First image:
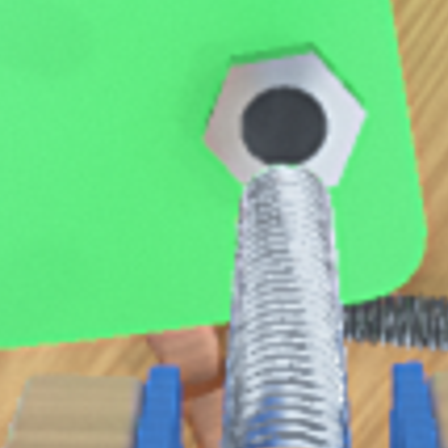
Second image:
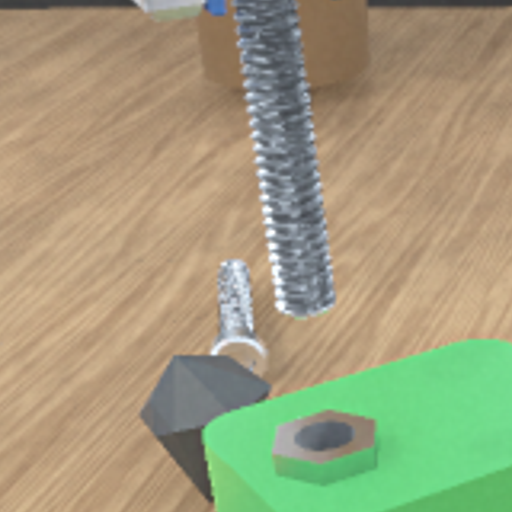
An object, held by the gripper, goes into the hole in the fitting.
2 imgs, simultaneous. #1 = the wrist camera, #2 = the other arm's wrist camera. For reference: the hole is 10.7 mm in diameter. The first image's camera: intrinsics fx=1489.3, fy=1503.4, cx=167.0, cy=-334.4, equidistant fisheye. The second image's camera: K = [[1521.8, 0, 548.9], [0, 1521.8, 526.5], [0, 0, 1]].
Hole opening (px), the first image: (284, 127)
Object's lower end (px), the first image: (284, 205)
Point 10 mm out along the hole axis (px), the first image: (284, 157)
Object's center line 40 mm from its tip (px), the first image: (286, 397)
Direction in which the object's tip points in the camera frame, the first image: [0.07, -0.05, 1.00]
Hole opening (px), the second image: (325, 435)
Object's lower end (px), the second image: (307, 306)
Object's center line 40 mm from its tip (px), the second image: (273, 60)
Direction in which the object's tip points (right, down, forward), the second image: [0.04, 0.85, 0.53]
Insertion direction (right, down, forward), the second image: [0.04, 0.85, 0.53]
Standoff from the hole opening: 24 mm
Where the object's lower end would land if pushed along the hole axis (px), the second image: (325, 435)
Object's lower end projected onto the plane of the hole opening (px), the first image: (284, 127)
